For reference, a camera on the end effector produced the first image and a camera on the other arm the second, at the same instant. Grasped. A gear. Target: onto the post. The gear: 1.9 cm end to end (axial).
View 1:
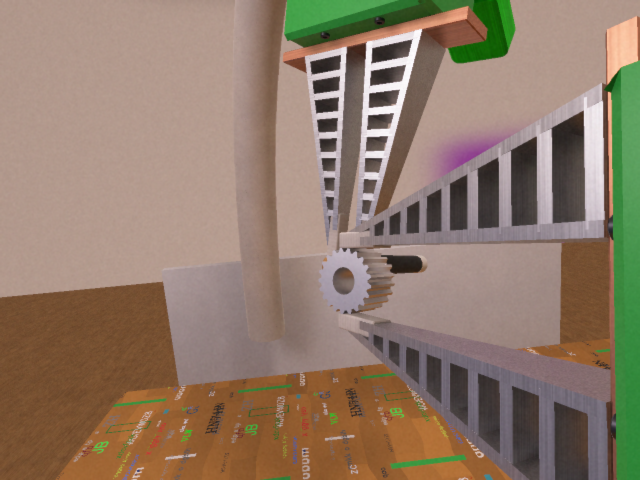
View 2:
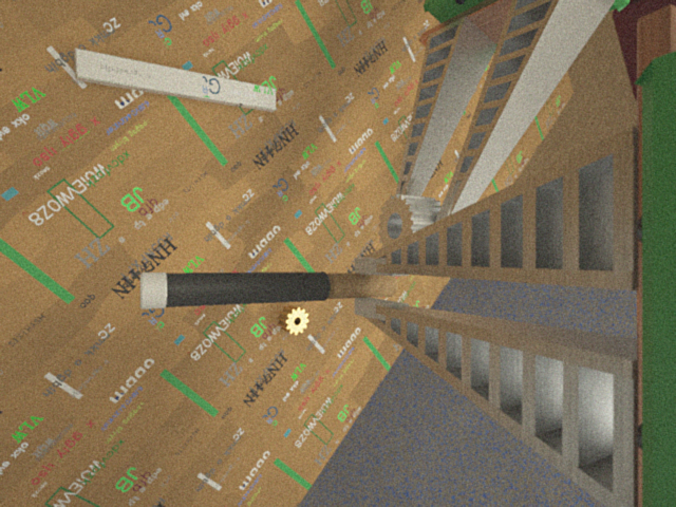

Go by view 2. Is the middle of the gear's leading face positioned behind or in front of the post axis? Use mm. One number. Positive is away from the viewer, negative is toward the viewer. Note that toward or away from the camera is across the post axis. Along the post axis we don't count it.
2

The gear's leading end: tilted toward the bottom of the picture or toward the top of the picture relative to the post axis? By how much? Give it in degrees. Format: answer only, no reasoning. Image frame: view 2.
0 deg
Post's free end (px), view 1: (327, 266)
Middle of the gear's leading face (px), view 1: (368, 279)
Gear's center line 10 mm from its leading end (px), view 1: (355, 280)
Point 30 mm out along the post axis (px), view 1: (286, 267)
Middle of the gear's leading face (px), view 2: (394, 226)
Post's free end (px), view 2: (393, 284)
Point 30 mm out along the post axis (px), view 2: (444, 283)
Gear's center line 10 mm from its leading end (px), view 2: (412, 226)
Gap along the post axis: 1 mm
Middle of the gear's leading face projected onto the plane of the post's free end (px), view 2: (392, 225)
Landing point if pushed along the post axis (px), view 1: (369, 279)

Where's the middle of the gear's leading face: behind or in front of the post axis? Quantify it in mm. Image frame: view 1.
26 mm in front
